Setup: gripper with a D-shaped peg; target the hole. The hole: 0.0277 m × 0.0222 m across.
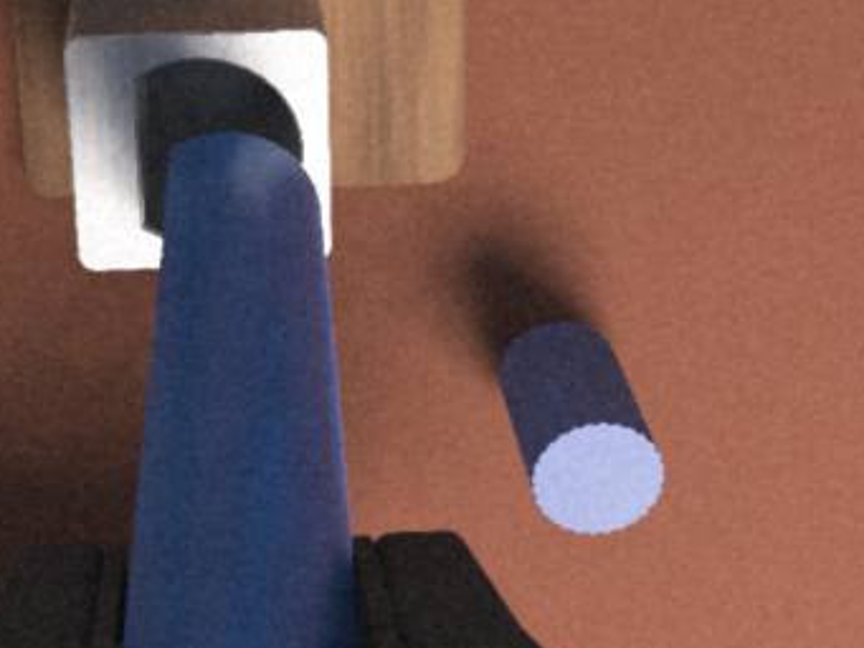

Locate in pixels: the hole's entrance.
[200, 153]
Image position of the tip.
[227, 217]
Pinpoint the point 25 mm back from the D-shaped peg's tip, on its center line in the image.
[225, 317]
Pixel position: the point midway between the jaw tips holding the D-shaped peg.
[241, 613]
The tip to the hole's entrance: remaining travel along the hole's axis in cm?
0.67 cm
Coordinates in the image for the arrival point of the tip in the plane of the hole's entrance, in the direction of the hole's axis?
[226, 194]
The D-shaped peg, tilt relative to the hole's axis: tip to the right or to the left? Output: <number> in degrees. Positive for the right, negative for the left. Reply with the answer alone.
2
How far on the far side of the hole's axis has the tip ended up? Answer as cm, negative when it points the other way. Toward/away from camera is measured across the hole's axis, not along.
0.65
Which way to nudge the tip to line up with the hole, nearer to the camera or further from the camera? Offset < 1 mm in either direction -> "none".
Nearer
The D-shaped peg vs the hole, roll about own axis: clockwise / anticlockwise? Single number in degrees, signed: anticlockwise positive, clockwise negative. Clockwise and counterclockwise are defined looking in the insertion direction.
0
